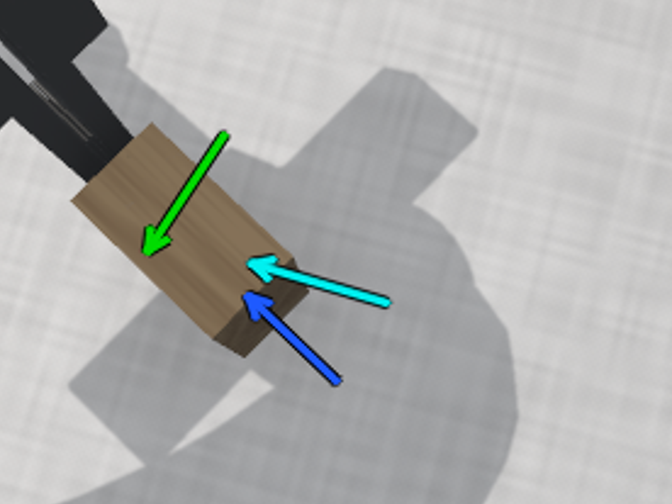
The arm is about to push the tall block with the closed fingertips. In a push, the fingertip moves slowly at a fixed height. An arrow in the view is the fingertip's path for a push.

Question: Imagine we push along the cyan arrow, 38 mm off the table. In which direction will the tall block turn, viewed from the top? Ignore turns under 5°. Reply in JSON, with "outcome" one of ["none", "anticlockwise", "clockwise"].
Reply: {"outcome": "none"}
